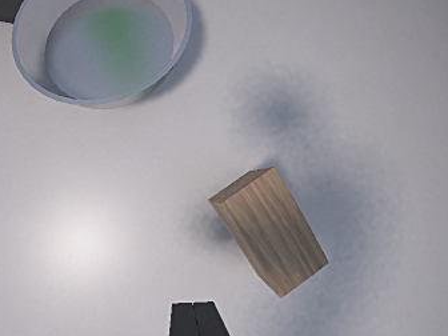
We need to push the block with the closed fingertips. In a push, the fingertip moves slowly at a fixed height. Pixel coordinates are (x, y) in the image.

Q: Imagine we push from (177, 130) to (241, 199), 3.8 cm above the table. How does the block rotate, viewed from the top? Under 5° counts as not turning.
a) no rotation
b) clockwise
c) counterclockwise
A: a
